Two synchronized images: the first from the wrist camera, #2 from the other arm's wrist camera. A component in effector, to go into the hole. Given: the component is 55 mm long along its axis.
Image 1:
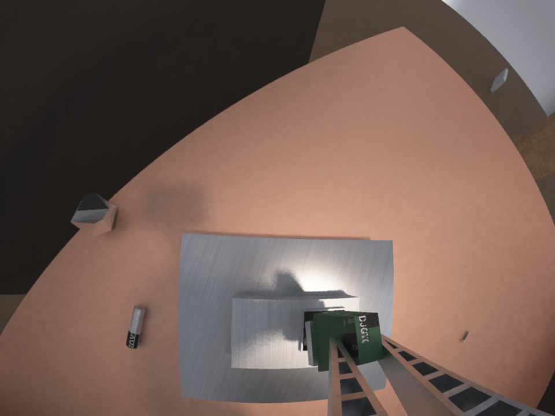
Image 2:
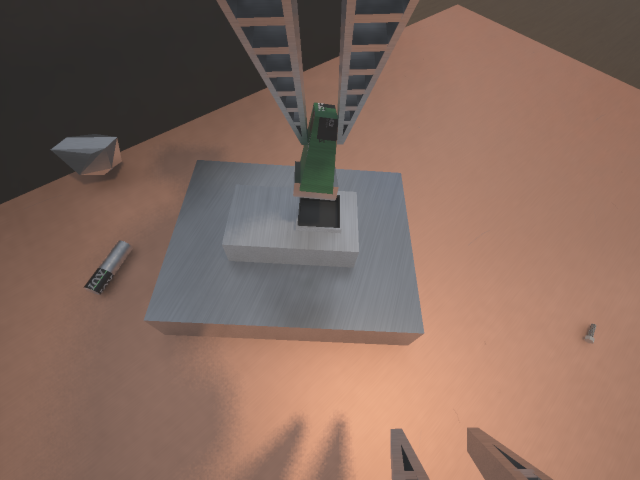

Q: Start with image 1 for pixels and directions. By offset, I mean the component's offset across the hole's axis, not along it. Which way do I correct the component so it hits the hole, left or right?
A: right

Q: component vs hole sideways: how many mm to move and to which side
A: 5.6 mm, right

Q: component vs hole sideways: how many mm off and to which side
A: 5.6 mm, left

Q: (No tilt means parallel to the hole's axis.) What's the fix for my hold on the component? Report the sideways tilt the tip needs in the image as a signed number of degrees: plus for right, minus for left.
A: 5°

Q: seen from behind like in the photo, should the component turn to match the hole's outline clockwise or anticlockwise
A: clockwise

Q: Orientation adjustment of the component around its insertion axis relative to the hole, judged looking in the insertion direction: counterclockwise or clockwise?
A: clockwise

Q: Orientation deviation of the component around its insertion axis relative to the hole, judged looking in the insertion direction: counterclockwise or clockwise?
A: counterclockwise

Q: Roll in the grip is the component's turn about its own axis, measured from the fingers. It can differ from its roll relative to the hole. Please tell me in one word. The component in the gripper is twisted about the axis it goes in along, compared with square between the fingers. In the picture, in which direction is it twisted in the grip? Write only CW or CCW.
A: CCW

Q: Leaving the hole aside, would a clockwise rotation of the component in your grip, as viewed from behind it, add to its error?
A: No

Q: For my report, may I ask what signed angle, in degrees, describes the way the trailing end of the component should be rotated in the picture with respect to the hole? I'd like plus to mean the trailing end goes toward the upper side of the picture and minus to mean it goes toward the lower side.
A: -17°

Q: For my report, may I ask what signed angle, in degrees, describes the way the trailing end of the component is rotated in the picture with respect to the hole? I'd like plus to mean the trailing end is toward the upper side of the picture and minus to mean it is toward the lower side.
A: +17°
